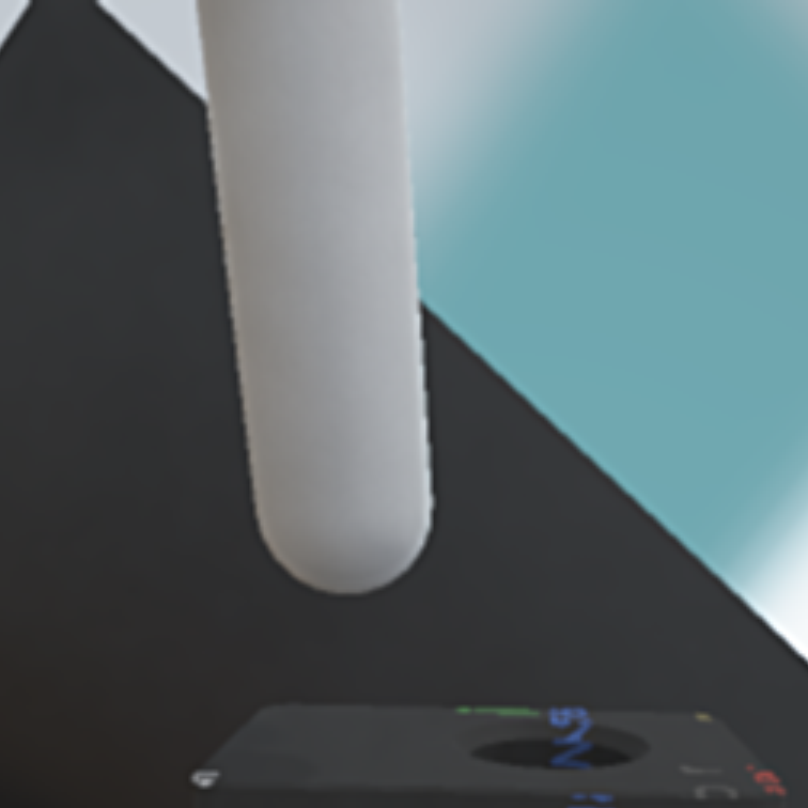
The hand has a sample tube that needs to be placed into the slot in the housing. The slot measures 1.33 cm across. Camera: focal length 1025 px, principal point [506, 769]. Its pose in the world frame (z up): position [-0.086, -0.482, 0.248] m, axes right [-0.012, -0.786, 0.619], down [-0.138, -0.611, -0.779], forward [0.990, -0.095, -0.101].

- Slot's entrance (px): [550, 742]
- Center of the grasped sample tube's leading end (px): [352, 590]
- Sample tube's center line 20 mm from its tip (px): [326, 303]
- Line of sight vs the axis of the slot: 76°
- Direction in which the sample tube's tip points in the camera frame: [0.04, 0.93, 0.36]
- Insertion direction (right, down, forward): [-0.03, 0.96, 0.27]
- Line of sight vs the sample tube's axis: 80°
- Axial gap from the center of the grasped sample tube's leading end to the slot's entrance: 11.8 mm
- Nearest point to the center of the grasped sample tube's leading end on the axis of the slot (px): [556, 594]
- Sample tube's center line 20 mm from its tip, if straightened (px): [348, 306]
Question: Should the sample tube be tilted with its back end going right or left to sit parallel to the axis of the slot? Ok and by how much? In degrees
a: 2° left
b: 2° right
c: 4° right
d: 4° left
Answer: c
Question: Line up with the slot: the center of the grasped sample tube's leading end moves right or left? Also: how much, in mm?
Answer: 15.7 mm right
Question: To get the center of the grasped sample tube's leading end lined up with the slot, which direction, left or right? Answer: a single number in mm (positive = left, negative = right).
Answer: -15.7
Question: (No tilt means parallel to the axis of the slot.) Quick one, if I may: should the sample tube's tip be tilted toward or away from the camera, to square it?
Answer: Toward
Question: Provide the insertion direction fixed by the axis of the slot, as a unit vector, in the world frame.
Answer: [0.13, -0.59, -0.79]
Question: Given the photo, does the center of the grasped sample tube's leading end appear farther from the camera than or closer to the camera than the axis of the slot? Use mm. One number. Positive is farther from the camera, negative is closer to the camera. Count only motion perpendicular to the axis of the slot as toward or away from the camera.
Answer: -0.2
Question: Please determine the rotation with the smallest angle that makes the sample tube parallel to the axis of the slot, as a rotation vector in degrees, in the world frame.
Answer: [4, 4, -3]
